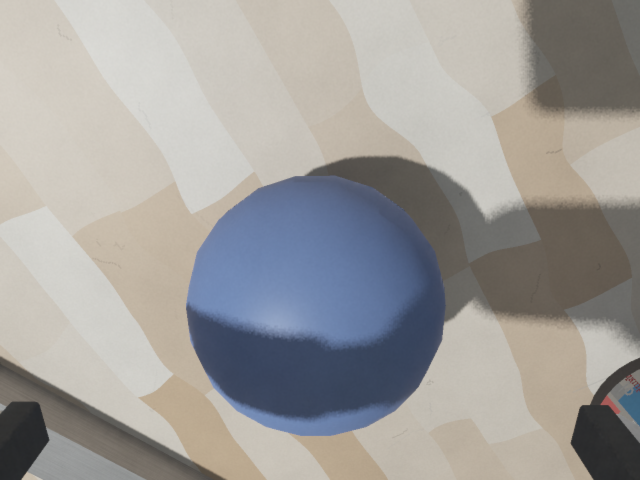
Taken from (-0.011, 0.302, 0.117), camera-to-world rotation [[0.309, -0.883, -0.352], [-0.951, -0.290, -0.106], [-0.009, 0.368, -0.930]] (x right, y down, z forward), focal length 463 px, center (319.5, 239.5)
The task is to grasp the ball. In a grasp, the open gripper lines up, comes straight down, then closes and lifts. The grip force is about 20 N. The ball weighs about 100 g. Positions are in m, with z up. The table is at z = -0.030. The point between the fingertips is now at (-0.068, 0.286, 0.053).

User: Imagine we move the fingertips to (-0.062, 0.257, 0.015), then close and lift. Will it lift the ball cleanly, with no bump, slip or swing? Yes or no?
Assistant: No

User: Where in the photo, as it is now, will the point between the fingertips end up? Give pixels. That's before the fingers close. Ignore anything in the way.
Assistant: (428, 320)

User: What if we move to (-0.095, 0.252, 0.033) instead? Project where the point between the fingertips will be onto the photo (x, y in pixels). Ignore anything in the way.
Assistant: (408, 478)
